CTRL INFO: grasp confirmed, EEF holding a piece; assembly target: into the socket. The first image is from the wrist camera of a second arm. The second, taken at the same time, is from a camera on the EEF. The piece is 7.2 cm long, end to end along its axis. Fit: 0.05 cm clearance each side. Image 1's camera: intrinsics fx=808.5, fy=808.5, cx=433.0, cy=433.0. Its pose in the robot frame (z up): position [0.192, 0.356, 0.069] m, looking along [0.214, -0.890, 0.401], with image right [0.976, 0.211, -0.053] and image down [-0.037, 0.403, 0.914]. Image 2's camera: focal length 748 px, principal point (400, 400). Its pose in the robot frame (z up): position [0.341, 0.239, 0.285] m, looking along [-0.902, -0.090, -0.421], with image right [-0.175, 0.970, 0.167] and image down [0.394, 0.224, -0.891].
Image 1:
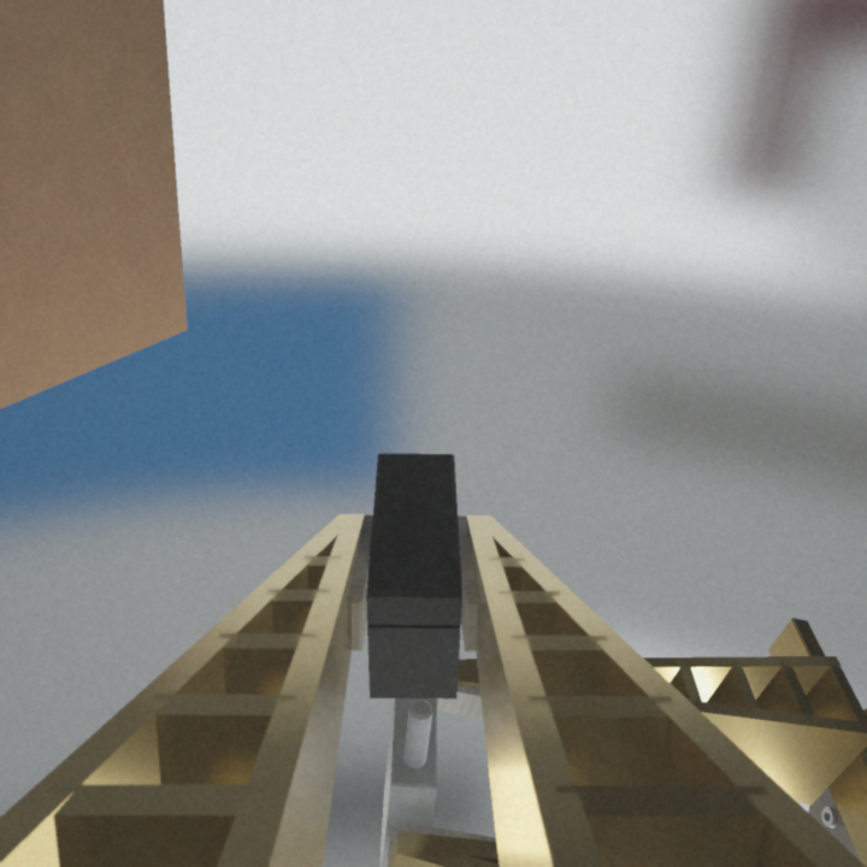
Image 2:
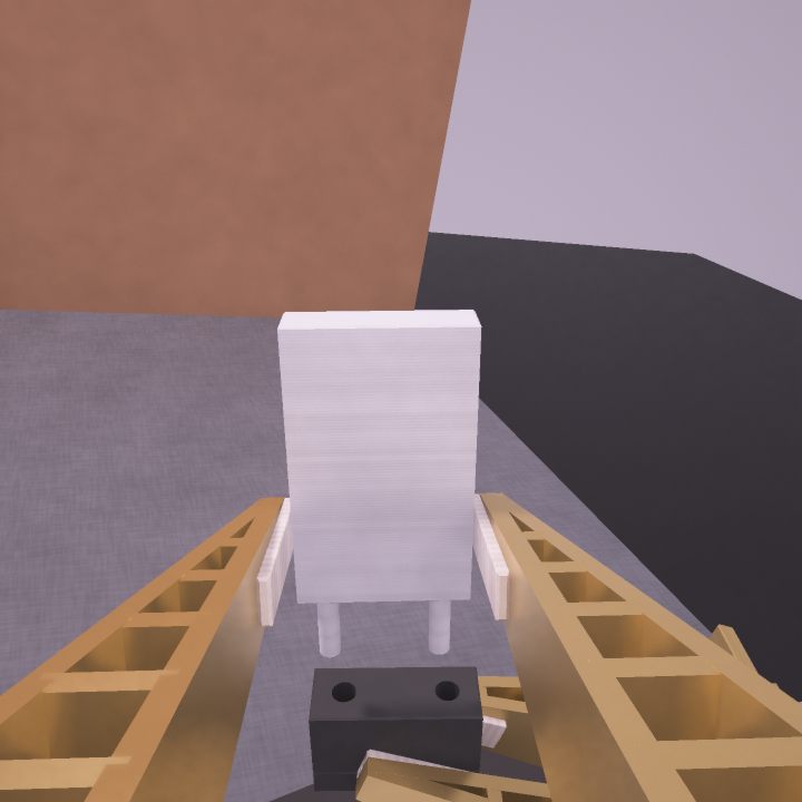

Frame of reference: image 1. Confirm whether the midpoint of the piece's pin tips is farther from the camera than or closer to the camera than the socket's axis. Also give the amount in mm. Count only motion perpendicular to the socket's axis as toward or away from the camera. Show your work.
Image 1: tip at (422, 659), socket at (414, 616)
Image 2: tip at (384, 650), socket at (395, 691)
Let g be the gap along the axis, d the offset away from image 1's camera, and s the offset to the right in image 1
s ≈ 1.7 mm
In image 1 it looks 8.0 mm out along the axis: 0.69 g - 0.72 d + 0.01 s = 8.0
In image 2 it looks -2.2 mm across the axis (right is positive): -1.0 d + 0.01 s = -2.2
Solving: g = 13.9 mm, d = 2.2 mm
Final answer: farther, 2.2 mm
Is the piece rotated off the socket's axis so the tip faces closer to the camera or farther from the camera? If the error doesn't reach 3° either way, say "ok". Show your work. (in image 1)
Tip at (422, 659)
50 mm back along its center line: (404, 807)
If it were straight, that would be at (419, 807)
The difference has a component of 0.2 px farther from the camera
At about 4.1 px/mm, that's 0.2 / 4.1 = 0.0 mm
Its tail end leans asin(0.0 / 50) = 0° that way
Final answer: ok
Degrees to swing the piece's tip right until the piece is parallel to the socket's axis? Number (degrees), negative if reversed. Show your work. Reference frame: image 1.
Tip at (422, 659)
50 mm back along its center line: (404, 807)
If it were straight, that would be at (419, 807)
The difference has a component of 14.9 px left
At about 4.38 px/mm, that's 14.9 / 4.38 = 3.4 mm
Its tail end leans asin(3.4 / 50) = 4° that way, so its tip points right
Final answer: -4
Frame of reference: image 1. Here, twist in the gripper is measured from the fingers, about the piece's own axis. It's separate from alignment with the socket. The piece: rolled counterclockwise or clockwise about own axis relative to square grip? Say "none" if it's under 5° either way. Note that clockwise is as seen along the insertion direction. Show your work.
Across its tip, its midline runs from (411, 658) to (433, 659)
Square in the fingers, that would run from (411, 658) to (433, 659)
So it's rolled about 0°
Final answer: none
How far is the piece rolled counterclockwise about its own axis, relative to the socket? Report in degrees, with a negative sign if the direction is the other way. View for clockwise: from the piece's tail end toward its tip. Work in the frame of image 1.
1
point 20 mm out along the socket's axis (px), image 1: (413, 689)
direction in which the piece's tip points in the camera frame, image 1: [0.09, -0.83, -0.55]
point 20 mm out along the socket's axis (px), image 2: (395, 622)
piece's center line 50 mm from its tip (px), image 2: (381, 435)
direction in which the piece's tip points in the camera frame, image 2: [0.00, 0.92, 0.40]
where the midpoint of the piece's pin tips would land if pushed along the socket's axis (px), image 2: (385, 697)
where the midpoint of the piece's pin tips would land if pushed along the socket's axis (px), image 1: (423, 607)
